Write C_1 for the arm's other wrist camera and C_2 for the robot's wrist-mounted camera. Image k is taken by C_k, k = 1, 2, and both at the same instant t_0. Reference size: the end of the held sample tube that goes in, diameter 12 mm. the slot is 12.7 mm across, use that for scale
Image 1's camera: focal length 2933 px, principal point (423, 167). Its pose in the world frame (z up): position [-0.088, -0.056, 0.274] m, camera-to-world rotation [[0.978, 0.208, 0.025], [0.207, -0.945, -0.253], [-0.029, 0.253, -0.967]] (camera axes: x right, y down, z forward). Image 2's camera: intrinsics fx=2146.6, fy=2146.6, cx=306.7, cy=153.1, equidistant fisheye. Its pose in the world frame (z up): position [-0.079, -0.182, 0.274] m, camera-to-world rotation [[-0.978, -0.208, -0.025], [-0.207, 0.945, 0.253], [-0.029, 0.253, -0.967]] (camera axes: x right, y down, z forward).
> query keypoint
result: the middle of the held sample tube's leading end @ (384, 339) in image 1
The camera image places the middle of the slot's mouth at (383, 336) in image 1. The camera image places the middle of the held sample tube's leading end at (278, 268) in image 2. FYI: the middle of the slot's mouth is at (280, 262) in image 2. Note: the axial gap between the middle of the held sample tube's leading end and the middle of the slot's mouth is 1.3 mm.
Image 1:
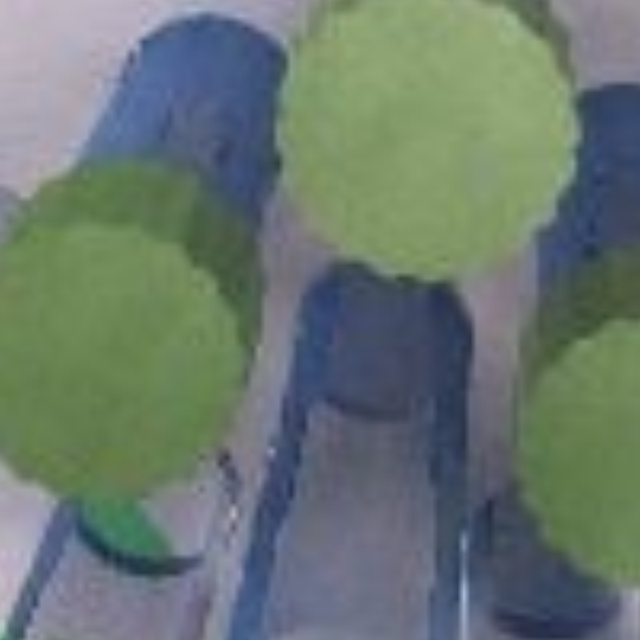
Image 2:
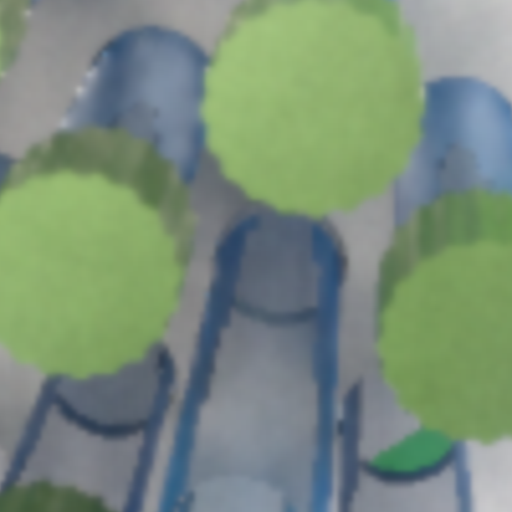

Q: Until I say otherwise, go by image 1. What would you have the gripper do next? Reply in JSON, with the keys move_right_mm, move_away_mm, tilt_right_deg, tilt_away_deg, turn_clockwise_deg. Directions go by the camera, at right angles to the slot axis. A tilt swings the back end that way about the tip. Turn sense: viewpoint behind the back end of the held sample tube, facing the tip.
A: {"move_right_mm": -0.1, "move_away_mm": 0.2, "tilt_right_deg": 0, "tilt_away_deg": 0, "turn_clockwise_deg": 0}
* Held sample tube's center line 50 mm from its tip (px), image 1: (344, 633)
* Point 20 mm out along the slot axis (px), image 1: (370, 434)
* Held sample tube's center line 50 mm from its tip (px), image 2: (249, 478)
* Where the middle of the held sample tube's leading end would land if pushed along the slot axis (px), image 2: (279, 264)
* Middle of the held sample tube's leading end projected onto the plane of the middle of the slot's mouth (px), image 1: (385, 333)
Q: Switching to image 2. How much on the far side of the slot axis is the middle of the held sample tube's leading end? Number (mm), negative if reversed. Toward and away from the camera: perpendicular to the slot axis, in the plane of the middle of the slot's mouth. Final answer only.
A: 0.2
